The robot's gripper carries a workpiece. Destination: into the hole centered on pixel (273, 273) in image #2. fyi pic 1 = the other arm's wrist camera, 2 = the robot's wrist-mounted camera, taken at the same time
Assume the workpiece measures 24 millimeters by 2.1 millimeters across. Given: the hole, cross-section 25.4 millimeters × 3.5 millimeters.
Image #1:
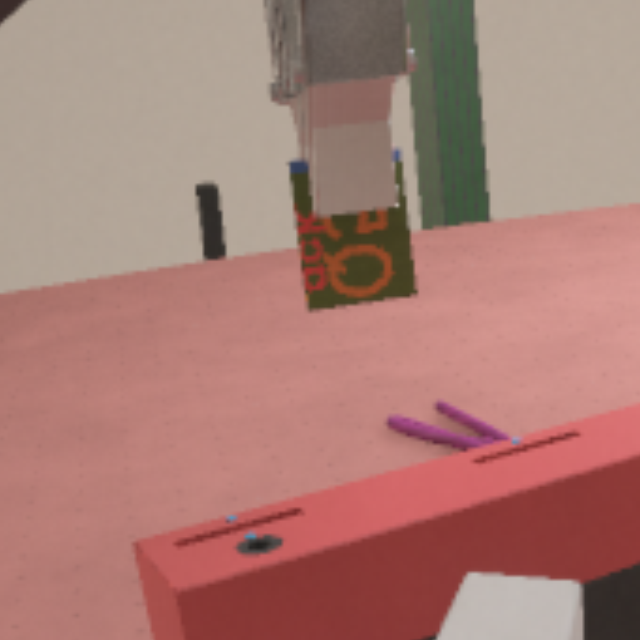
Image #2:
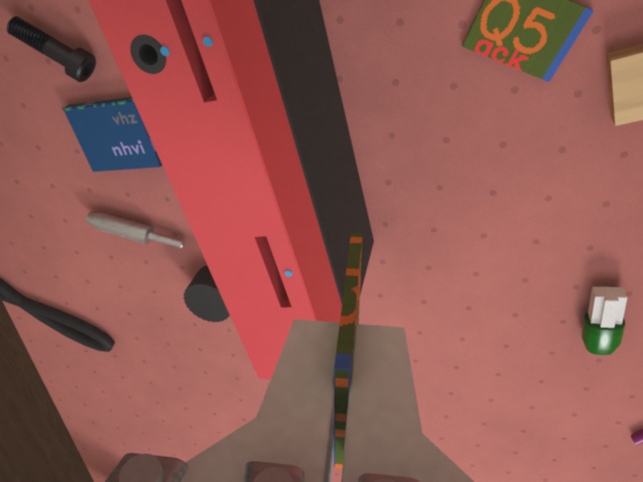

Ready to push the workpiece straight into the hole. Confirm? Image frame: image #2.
Not yet. Swing the workpiece's rear end 6.0 degrees to the left, pivoting on its leading end. Roll it 13.5 degrees anticlockwise, as seen from its rear end. Shift the workpiece 18 mm to the left and 33 mm away from the viewer. Then slide it straight in.
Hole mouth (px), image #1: (527, 447)
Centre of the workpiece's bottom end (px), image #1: (362, 303)
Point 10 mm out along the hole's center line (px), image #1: (523, 400)
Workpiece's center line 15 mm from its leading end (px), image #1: (353, 233)
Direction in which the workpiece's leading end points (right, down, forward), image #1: [0.10, 0.98, 0.18]
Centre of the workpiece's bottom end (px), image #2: (355, 282)
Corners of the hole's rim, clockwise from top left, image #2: (254, 237), (266, 236), (291, 307), (280, 307)
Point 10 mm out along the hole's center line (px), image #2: (262, 297)
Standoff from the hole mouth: 29 mm
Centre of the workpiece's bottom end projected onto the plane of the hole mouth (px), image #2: (376, 206)
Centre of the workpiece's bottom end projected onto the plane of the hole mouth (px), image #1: (377, 432)
